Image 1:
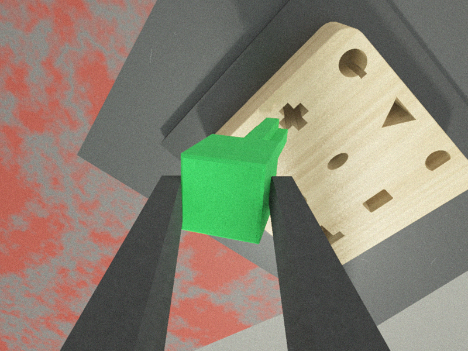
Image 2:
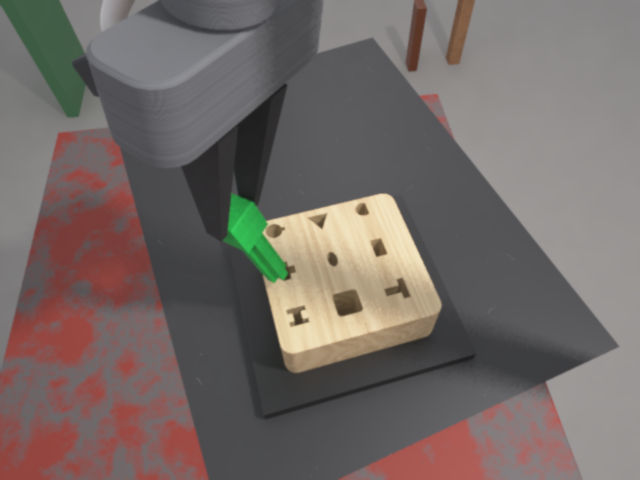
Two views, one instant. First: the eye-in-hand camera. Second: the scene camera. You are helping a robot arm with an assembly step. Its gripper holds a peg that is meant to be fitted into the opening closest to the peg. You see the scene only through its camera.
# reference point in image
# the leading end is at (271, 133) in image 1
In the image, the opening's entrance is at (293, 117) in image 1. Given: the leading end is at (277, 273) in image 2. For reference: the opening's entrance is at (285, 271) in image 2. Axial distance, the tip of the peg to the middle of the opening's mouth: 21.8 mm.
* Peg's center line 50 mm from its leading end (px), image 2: (257, 247)
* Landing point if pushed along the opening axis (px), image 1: (271, 121)
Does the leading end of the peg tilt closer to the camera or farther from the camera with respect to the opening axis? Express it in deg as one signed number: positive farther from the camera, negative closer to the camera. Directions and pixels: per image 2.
1.2
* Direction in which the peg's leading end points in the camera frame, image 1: [0.27, -0.31, 0.91]
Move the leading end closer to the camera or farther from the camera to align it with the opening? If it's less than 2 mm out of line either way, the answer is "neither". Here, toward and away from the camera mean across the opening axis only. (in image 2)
Farther
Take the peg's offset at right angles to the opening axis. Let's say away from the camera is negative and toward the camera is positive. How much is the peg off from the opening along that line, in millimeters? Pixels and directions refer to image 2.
+13 mm
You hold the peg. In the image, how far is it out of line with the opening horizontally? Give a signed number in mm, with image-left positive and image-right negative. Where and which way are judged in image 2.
+7 mm
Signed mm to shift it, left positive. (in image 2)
-7 mm
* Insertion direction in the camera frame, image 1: [0.09, -0.48, 0.87]
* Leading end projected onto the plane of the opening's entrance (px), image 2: (279, 284)
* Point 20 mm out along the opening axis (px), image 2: (283, 260)
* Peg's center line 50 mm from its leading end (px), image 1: (255, 154)
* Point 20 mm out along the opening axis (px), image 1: (295, 127)
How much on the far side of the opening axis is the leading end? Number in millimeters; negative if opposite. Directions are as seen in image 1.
1
